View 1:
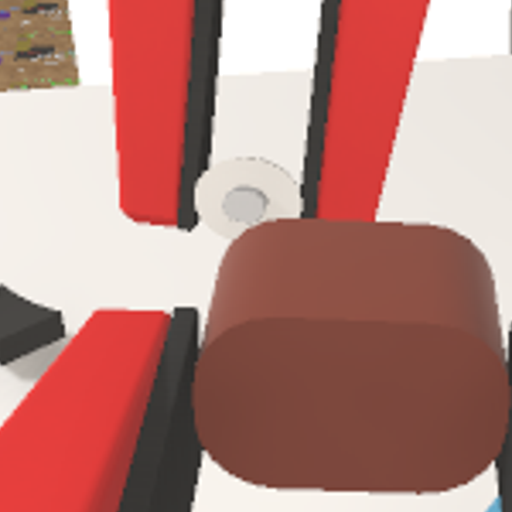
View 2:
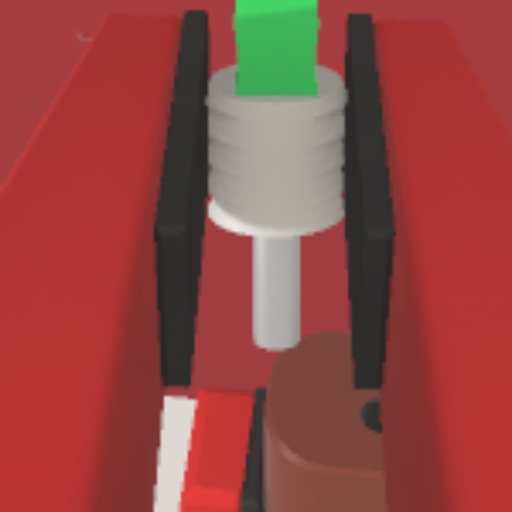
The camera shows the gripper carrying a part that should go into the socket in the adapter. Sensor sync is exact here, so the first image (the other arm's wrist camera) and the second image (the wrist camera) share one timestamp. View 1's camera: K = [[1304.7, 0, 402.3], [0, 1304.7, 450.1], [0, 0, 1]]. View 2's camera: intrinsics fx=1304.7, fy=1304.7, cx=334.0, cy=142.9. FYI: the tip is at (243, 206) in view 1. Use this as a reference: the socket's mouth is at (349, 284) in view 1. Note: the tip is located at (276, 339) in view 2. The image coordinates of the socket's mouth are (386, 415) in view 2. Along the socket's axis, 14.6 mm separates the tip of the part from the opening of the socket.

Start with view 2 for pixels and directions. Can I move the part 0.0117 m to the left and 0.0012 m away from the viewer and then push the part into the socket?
No. That move goes the wrong way. Tilt the part's back end 3° to the right and 22° toward the viewer, pivoting on its tip. Twist it 6° clockwise, as seen from its back end. Shift the part 0.0117 m to the right and 0.0012 m away from the viewer. Then push it straight in.

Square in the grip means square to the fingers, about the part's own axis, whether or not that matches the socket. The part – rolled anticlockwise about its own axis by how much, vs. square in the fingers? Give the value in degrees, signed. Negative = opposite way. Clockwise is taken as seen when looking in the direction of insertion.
1

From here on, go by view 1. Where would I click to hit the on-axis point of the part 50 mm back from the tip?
(256, 191)

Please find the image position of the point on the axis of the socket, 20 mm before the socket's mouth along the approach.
(353, 201)

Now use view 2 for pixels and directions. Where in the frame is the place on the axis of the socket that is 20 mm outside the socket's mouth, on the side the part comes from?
(401, 308)

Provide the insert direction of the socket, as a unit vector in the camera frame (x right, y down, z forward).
[-0.04, 0.66, 0.75]

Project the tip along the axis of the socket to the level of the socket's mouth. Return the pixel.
(275, 415)

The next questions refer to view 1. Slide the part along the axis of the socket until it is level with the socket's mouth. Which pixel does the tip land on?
(230, 268)
